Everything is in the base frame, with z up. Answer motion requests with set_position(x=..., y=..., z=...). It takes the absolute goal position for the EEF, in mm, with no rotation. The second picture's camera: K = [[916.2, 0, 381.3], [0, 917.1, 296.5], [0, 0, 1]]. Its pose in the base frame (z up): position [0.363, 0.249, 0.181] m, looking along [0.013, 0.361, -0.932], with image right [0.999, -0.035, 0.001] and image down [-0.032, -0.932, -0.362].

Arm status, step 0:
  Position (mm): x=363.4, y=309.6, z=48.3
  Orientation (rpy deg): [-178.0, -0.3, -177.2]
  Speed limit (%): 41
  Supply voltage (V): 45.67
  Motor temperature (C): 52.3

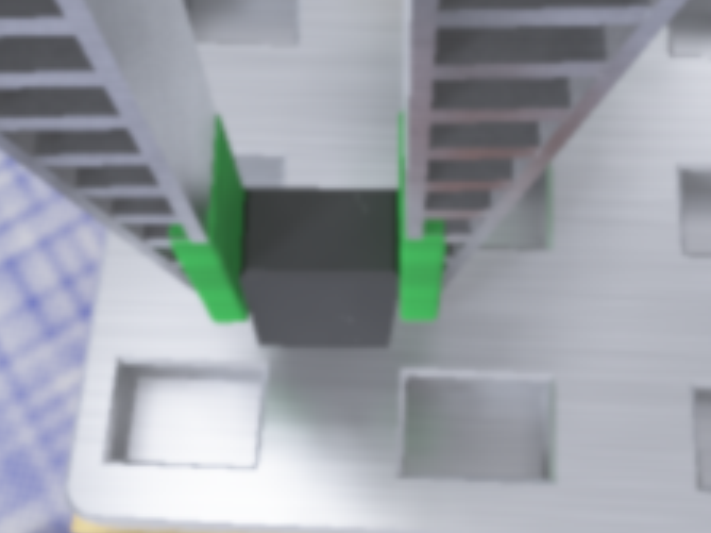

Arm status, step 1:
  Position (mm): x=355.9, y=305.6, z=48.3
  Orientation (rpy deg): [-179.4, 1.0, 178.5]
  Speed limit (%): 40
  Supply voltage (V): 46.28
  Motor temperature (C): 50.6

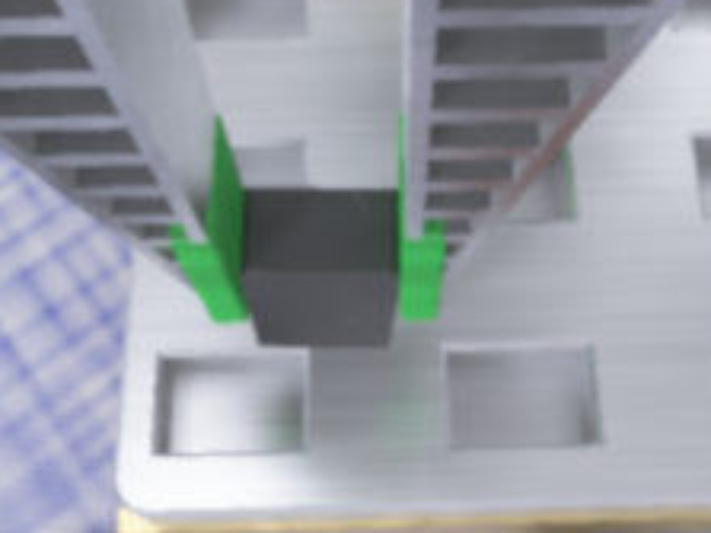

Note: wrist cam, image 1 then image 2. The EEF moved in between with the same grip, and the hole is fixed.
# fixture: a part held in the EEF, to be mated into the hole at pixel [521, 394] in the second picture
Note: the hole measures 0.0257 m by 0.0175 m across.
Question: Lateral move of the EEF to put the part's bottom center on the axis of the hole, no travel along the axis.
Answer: set_position(x=390.2, y=291.2, z=48.3)
